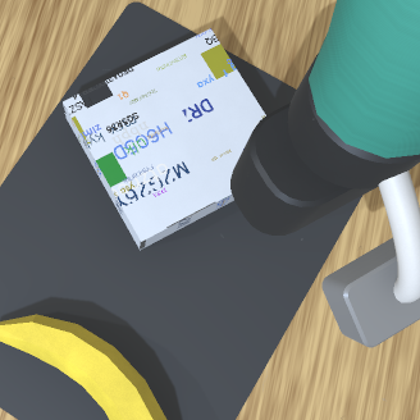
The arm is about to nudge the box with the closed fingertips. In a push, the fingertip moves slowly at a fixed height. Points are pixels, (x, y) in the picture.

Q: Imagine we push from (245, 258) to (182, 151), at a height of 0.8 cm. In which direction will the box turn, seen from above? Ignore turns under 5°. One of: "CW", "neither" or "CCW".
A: neither
